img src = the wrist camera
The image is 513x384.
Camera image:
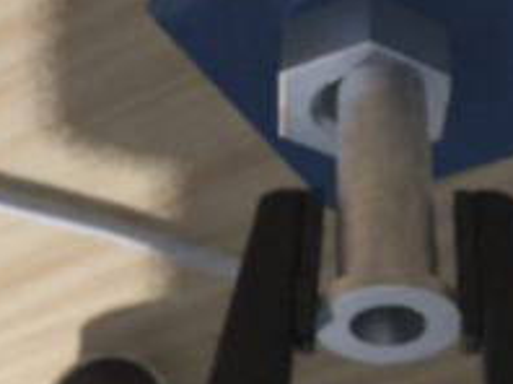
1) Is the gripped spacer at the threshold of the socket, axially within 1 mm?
yes
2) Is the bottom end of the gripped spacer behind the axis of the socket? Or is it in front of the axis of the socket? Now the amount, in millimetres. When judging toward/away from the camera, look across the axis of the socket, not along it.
4 mm in front
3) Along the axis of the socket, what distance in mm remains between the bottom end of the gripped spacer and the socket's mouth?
0 mm
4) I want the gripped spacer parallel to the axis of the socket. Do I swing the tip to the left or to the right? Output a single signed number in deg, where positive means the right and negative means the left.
-1
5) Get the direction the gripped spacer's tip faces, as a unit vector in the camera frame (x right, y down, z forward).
[-0.02, -0.67, 0.74]
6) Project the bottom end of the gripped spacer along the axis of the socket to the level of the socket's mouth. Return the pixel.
(382, 91)
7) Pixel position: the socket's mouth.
(363, 109)
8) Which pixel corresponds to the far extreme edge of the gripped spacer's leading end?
(383, 122)
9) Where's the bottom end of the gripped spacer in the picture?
(382, 93)
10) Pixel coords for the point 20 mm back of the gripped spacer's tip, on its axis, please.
(385, 219)
